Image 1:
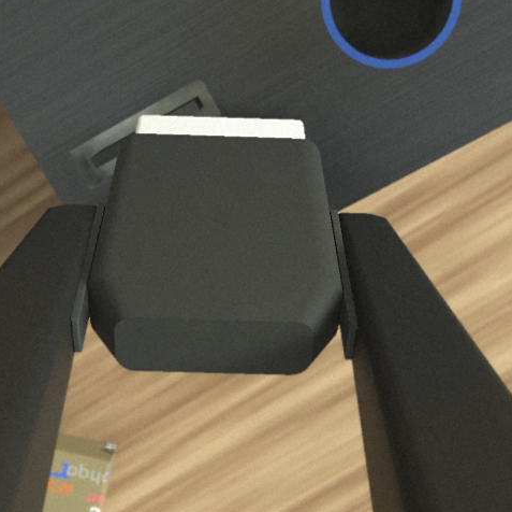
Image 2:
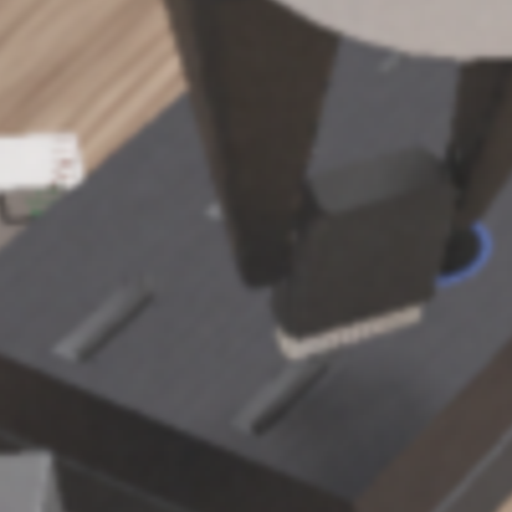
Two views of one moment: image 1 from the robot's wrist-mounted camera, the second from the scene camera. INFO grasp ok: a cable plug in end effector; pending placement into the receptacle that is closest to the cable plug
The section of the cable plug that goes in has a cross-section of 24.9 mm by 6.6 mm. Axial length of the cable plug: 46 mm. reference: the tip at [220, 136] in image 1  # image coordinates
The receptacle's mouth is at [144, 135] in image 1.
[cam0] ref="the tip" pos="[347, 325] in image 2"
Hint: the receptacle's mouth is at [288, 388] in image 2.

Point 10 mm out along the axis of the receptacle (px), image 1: [134, 144]
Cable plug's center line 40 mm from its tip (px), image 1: [215, 310]
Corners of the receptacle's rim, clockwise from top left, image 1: [66, 153], [200, 77], [223, 117], [89, 191]
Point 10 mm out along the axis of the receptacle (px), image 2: [281, 345]
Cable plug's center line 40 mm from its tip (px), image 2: [371, 199]
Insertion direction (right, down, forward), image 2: [0.00, 0.67, 0.74]
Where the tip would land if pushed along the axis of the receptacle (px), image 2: [351, 360]
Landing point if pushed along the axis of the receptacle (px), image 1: [222, 129]
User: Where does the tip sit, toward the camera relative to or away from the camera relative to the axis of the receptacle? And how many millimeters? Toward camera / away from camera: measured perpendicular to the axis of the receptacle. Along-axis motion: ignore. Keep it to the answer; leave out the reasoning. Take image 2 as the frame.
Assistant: Away, 5.5 mm
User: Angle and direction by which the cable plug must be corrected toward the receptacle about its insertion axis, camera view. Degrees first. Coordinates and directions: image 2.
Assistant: 32° counterclockwise
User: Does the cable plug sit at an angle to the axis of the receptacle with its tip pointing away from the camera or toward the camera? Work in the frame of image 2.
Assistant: Away
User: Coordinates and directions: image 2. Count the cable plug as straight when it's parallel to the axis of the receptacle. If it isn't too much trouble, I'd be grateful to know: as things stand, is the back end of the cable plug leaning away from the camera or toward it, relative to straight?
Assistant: Toward
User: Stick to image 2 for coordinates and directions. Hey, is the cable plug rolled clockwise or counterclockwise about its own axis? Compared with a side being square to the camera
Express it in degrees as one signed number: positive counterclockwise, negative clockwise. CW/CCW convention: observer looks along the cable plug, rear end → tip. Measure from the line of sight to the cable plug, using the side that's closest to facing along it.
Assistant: 33
